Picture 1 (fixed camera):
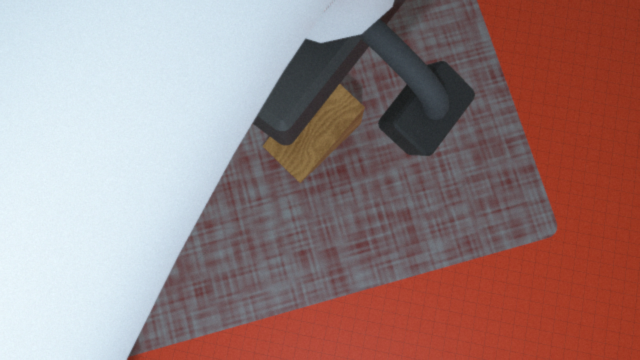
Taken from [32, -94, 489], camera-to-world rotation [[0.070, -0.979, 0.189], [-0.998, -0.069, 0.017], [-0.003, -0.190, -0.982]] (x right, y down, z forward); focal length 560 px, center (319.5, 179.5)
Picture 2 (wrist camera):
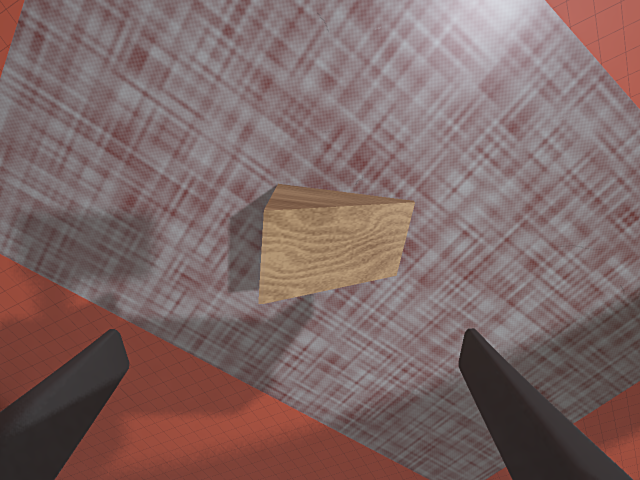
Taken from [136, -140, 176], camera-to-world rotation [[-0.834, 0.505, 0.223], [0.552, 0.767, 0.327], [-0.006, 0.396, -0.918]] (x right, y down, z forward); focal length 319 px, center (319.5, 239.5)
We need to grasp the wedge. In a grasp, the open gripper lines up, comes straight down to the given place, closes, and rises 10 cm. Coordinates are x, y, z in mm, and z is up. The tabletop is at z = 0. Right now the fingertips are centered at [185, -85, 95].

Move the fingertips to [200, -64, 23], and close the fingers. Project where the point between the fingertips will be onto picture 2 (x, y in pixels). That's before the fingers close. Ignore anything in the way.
[302, 292]

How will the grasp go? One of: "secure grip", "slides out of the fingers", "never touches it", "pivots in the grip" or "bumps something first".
slides out of the fingers

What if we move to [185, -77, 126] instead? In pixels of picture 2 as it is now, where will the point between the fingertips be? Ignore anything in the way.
[299, 459]

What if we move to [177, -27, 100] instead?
[400, 450]

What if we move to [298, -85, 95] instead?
[64, 468]

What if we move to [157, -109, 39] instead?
[322, 193]
